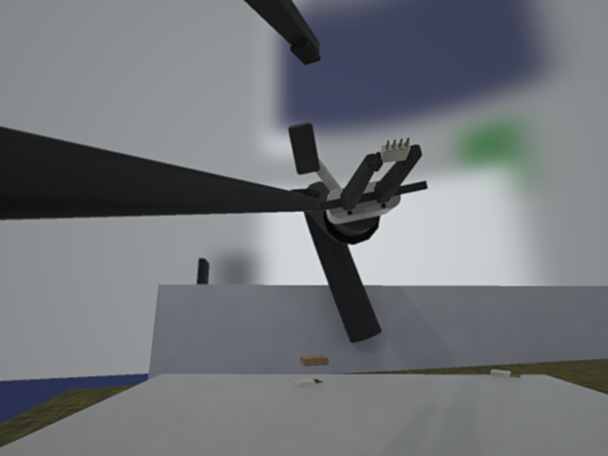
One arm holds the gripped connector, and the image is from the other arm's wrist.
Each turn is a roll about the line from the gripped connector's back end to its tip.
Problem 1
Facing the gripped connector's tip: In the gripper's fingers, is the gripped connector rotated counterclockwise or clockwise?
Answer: Clockwise
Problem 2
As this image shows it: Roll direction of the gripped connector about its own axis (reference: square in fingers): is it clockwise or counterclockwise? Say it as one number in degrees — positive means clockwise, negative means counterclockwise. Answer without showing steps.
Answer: 7
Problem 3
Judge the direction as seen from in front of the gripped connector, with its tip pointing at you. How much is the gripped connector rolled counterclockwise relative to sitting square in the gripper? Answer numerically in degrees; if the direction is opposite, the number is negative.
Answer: -7
